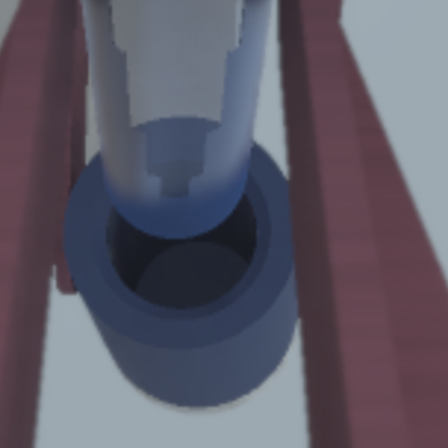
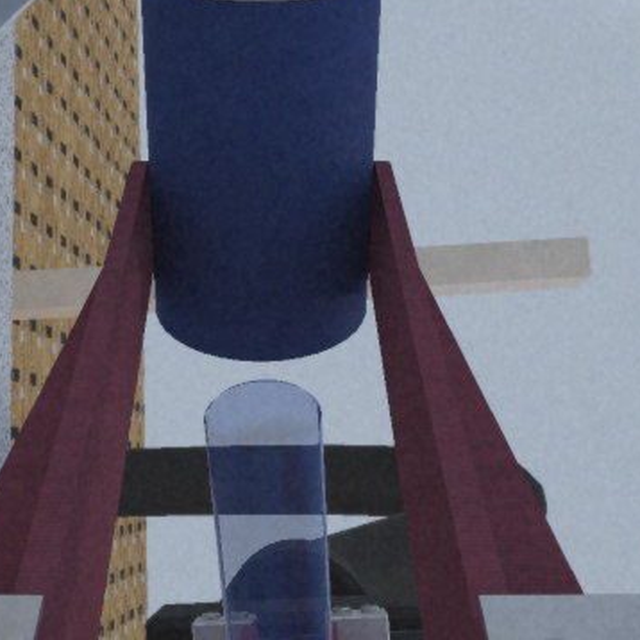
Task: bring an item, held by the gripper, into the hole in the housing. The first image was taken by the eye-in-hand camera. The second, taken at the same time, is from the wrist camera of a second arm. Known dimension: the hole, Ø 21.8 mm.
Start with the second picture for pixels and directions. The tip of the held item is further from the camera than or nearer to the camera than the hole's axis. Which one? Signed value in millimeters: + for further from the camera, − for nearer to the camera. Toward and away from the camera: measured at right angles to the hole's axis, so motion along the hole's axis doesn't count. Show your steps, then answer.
The second picture: leading end at (262, 410), hole at (261, 303)
The first picture: leading end at (175, 169), hole at (180, 229)
Let g be the gap along the axis, d the offset away from the second picture's camera, and s the offset to the right in the second picture
s ≈ 0.2 mm
In the second picture it looks 17.5 mm out along the axis: 0.86 g - 0.51 d = 17.5
In the first picture it looks 8.0 mm out along the axis: 0.24 g - 0.94 d - 0.22 s = 8.0
Solving: g = 18.0 mm, d = -4.0 mm
So: -4.0
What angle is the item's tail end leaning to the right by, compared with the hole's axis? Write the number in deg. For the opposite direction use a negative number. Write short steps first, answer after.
Leading end at (262, 410)
30 mm back along its center line: (272, 549)
If it were straight, that would be at (262, 550)
The difference has a component of 10.4 px to the right
At about 5.68 px/mm, that's 10.4 / 5.68 = 1.8 mm
Its tail end leans asin(1.8 / 30) = 3° that way, so its leading end points to the left
So: 3
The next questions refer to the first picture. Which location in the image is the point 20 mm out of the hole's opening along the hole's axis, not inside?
(172, 193)
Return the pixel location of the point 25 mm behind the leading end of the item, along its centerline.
(175, 114)
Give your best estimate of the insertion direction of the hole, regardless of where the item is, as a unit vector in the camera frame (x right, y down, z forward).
[0.04, 0.41, 0.91]
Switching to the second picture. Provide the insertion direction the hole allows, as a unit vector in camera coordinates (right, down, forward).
[0.00, -0.90, -0.43]
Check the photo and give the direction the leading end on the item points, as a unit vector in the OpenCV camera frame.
[-0.06, -0.90, -0.43]
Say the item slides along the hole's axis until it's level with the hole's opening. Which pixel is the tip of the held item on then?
(262, 316)
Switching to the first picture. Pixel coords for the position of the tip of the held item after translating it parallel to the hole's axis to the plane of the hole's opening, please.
(182, 203)
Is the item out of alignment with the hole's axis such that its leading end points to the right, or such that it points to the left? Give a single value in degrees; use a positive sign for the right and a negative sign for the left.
-4
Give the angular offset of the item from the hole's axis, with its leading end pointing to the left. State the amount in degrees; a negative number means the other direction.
4
